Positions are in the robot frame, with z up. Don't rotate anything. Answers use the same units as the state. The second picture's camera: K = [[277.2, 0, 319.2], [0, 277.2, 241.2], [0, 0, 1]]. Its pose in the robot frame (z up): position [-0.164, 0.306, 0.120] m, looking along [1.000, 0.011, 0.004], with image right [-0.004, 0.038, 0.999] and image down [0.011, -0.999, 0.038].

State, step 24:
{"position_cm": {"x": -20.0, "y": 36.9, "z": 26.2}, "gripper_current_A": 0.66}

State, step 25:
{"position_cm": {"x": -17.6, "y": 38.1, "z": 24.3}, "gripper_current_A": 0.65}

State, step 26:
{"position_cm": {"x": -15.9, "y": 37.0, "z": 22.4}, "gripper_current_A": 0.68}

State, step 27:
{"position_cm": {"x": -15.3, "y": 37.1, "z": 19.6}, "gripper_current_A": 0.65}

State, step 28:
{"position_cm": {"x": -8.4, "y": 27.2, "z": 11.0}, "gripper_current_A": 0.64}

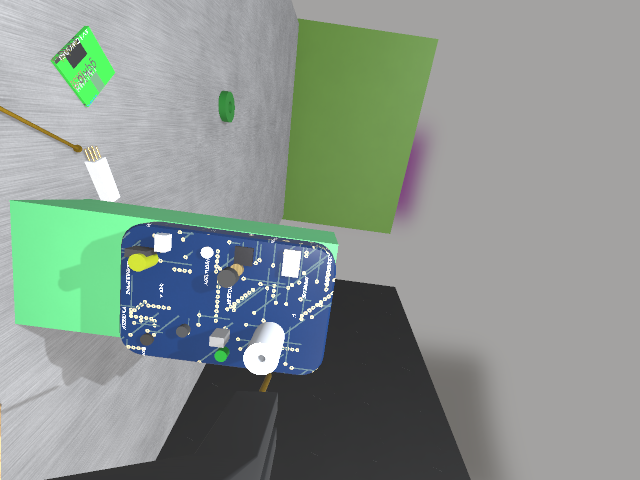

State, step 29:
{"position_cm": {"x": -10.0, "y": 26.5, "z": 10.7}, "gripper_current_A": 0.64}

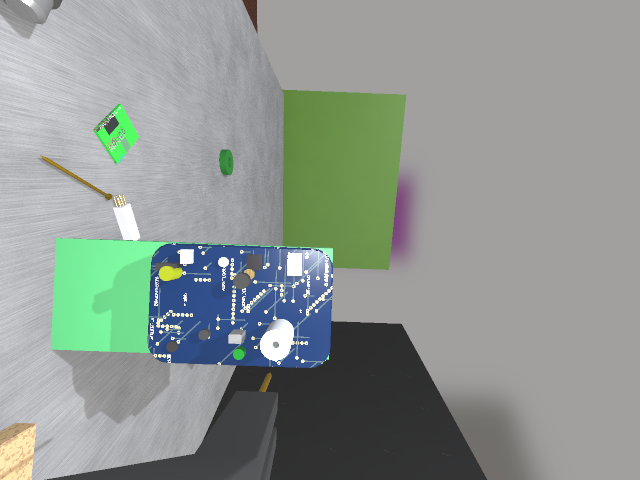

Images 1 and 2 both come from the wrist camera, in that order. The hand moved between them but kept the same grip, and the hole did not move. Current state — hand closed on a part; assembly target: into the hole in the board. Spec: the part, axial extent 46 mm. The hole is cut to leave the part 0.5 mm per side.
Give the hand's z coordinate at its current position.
10.7 cm
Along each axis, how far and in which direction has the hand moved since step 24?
{"x": 10.0, "y": -10.4, "z": -15.5}
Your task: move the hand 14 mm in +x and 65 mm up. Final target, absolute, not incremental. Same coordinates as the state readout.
{"x": -8.6, "y": 26.5, "z": 17.2}
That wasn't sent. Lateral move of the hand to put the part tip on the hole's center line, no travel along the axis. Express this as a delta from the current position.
{"x": 0.0, "y": 0.2, "z": -0.2}
